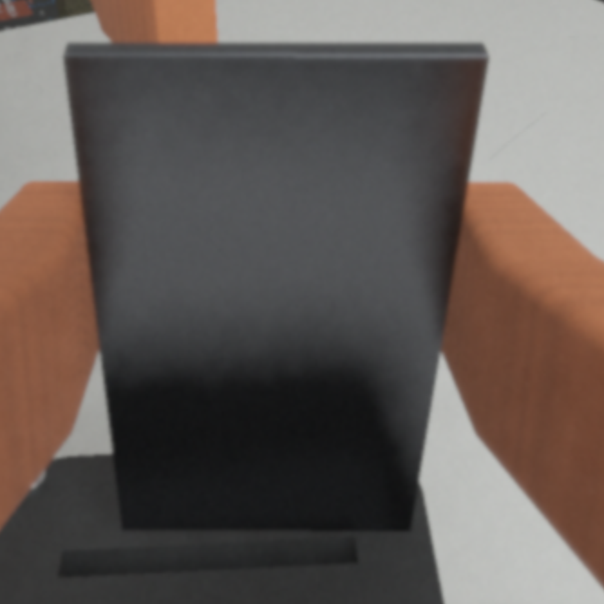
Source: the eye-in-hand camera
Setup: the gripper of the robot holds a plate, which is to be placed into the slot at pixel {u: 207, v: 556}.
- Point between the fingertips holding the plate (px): (269, 264)
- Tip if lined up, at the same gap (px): (204, 539)
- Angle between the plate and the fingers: 74°
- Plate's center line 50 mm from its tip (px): (271, 259)
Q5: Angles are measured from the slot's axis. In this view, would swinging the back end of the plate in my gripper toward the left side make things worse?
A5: No
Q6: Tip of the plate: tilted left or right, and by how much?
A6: Left by 4°
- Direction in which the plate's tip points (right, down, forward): [0.00, 0.80, 0.60]
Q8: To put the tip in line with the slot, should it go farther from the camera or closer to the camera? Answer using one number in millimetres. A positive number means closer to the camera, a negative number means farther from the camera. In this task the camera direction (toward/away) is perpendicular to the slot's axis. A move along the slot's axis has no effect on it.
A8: 1
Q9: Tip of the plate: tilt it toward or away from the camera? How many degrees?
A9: Toward, 4°
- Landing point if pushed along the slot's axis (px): (268, 540)
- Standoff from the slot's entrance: 4 mm
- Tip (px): (266, 523)
